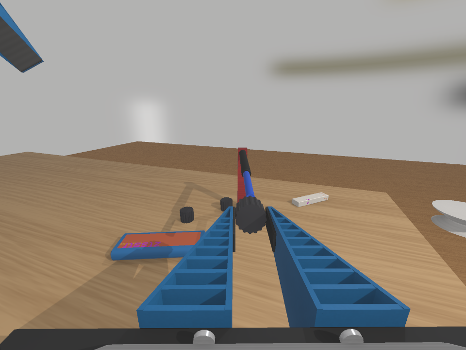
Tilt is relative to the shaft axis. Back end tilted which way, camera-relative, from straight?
Toward the camera.

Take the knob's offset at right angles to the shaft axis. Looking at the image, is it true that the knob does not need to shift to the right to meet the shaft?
No

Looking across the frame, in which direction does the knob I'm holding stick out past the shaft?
To the left.

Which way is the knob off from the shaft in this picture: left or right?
left
